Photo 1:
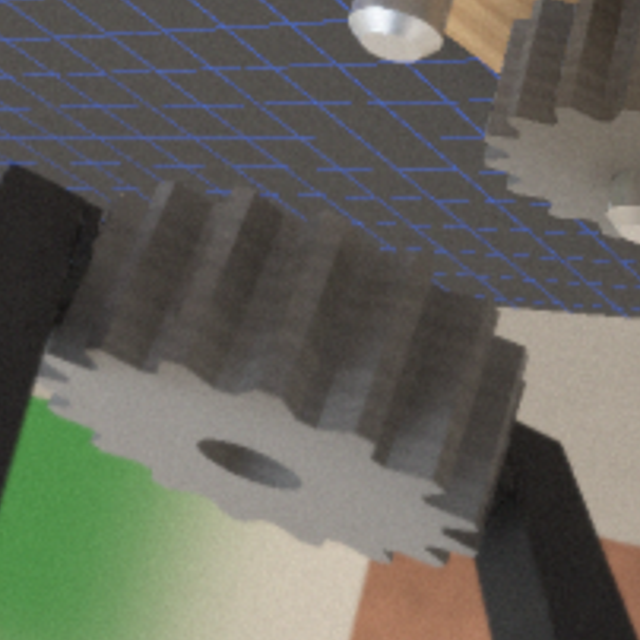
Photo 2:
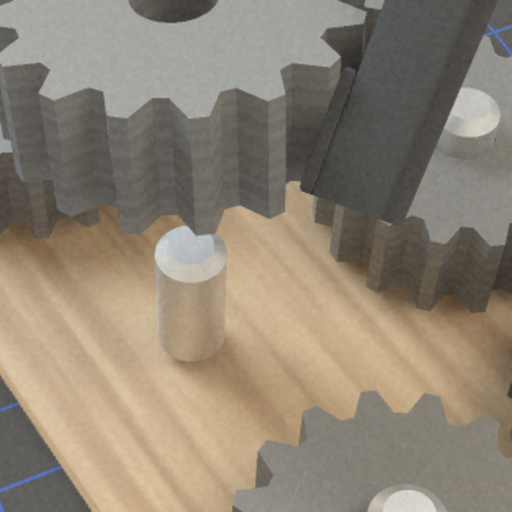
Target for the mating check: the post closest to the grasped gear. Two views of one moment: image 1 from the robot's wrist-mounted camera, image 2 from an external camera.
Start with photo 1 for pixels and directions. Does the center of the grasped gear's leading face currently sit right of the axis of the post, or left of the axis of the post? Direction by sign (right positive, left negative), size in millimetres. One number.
-0.8

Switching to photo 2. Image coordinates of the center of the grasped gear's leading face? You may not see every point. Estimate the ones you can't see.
(181, 111)

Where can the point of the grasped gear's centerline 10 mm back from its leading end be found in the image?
(177, 52)

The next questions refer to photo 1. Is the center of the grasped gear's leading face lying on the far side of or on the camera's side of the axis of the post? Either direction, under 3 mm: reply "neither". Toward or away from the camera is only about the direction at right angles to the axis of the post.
neither

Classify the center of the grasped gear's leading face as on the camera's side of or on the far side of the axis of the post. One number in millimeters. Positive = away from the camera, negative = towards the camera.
+1.7

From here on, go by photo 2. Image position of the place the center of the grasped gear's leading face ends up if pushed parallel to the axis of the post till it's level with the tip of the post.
(183, 253)

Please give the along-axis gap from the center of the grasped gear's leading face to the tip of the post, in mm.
31.6

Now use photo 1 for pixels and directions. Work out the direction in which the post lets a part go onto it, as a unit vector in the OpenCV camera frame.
[0.28, -0.87, 0.41]

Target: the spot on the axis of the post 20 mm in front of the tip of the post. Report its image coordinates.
(346, 204)

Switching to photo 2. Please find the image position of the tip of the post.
(191, 245)

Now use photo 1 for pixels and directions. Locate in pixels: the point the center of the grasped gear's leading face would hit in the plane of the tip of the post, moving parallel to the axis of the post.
(382, 51)

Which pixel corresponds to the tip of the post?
(390, 47)

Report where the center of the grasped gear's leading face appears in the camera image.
(310, 303)

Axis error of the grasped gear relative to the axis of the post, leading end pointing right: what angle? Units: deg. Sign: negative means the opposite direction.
+4.4

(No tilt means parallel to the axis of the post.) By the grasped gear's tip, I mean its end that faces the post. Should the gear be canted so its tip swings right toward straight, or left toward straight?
Left

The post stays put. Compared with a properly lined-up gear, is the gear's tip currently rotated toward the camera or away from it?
The tip is rotated 6.8° away from the camera.

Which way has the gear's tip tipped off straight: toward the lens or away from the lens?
Away from the lens, by 6.8°.

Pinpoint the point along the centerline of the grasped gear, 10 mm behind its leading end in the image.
(278, 386)

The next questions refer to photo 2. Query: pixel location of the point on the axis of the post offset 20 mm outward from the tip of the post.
(190, 160)

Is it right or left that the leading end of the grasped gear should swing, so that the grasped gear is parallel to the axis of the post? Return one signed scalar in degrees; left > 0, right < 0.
+2.5
